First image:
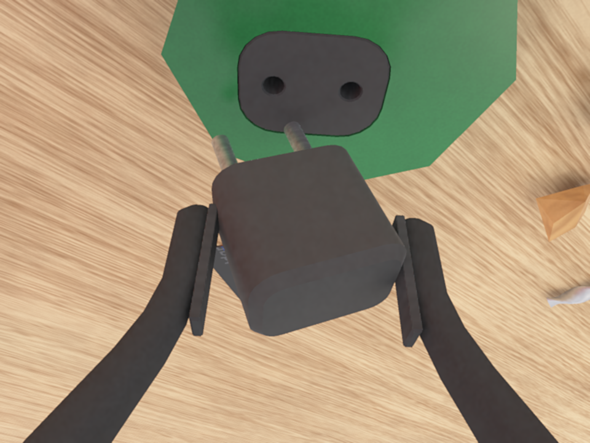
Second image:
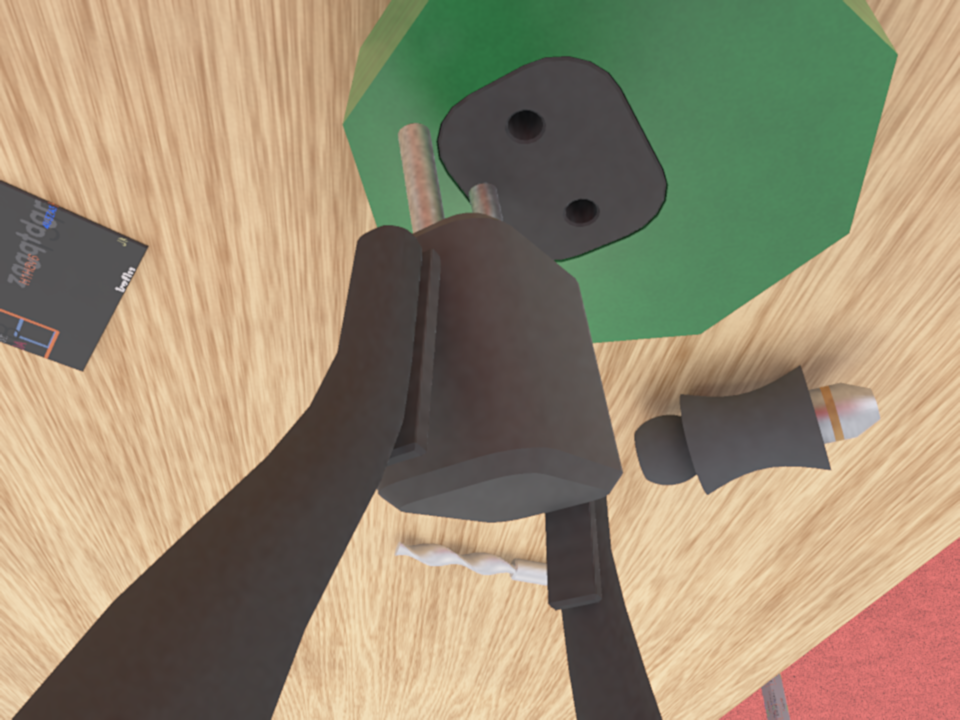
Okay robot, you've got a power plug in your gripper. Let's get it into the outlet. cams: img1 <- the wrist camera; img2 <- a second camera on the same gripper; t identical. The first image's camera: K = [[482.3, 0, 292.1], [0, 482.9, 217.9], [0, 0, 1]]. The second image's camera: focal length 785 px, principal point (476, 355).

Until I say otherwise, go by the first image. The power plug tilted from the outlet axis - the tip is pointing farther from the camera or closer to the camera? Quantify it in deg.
0°
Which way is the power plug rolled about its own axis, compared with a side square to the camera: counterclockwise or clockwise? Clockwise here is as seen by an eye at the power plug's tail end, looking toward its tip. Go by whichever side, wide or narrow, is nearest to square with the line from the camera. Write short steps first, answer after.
Across its tip, its midline runs from (211, 141) to (298, 125)
Square to the camera, that would run from (214, 152) to (297, 114)
So it's rolled about 19° clockwise
=> clockwise
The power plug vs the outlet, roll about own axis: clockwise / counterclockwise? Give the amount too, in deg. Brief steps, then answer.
Across its tip, its midline runs from (211, 141) to (298, 125)
Matched to the outlet, that would run from (211, 141) to (298, 125)
So it's rolled about 0°
=> 0°
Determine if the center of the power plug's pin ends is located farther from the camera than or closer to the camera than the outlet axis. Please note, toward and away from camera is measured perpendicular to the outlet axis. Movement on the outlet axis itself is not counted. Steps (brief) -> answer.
The first image: tip at (256, 133), outlet at (312, 89)
The second image: tip at (450, 161), outlet at (554, 172)
Let g be the gap along the axis, d the offset away from the first image's camera, and s the offset to the right in the first image
s ≈ -13.4 mm
In the first image it looks 10.7 mm out along the axis: 0.58 g + 0.81 d + 0.08 s = 10.7
In the second image it looks -15.0 mm across the axis (right is positive): -0.91 d + 0.42 s = -15.0
Solving: g = 5.9 mm, d = 10.3 mm
=> farther
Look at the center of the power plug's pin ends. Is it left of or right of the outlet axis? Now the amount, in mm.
left, 13.4 mm
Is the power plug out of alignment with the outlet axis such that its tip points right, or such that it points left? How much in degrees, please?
left, 21°
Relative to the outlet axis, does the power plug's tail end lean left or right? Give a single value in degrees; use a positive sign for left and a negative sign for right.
-21
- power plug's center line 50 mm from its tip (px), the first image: (331, 298)
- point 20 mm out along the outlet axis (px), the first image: (312, 143)
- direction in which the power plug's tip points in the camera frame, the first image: [-0.34, -0.74, 0.58]
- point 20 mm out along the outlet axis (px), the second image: (560, 261)
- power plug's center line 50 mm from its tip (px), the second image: (511, 499)
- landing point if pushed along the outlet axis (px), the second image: (451, 138)
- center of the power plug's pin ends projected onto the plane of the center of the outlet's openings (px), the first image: (257, 119)
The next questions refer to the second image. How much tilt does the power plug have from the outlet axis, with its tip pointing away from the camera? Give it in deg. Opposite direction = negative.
-19
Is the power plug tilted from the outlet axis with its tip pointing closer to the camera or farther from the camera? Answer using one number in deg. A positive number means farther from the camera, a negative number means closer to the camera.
-19
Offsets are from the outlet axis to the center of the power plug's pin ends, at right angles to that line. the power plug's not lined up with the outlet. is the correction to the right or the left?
to the right
